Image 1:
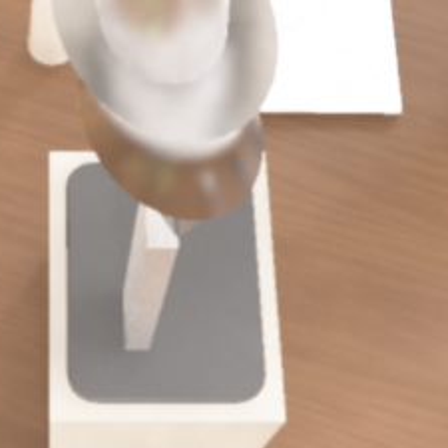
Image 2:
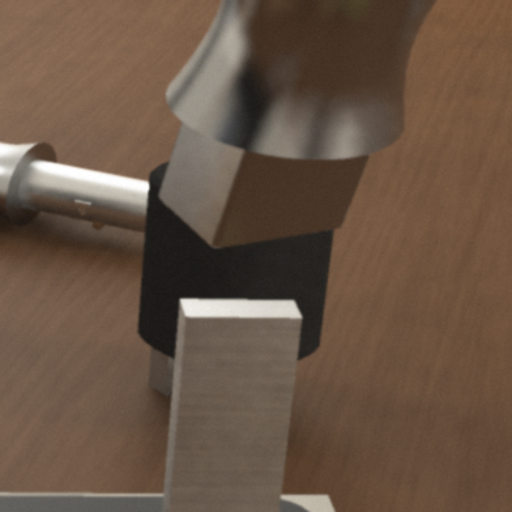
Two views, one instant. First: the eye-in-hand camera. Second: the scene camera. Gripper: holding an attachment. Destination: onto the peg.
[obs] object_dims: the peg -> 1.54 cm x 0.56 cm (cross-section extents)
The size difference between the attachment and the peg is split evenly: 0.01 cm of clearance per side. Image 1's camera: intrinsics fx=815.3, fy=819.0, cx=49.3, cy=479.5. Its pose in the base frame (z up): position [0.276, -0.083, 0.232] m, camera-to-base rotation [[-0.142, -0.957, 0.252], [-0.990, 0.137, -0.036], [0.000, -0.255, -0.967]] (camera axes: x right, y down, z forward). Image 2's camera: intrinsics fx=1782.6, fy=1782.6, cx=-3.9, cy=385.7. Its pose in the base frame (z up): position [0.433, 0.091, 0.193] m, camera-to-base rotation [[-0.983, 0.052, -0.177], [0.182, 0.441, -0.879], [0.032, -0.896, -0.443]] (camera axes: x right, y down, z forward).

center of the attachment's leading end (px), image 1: (172, 164)
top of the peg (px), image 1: (161, 210)
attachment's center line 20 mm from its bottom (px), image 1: (167, 102)
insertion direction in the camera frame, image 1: [0.00, 0.25, 0.97]
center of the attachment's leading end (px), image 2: (250, 212)
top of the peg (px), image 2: (240, 308)
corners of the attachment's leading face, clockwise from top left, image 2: (154, 196), (284, 178), (344, 229), (213, 250)
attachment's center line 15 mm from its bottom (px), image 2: (286, 111)
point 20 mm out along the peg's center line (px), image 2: (255, 165)
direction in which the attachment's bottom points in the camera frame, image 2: [-0.22, 0.79, 0.58]
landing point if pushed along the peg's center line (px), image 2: (240, 308)
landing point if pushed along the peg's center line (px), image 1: (161, 210)
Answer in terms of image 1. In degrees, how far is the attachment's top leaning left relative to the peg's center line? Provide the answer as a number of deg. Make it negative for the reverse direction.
7.6
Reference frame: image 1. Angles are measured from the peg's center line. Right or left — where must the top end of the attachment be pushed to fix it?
It must be pushed to the right.
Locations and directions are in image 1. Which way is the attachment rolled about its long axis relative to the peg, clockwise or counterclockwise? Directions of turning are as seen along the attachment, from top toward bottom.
counterclockwise
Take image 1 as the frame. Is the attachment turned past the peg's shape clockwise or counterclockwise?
counterclockwise
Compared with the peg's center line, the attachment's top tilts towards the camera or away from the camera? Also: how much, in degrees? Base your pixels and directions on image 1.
12.7° towards
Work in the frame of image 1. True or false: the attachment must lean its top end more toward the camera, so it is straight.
False
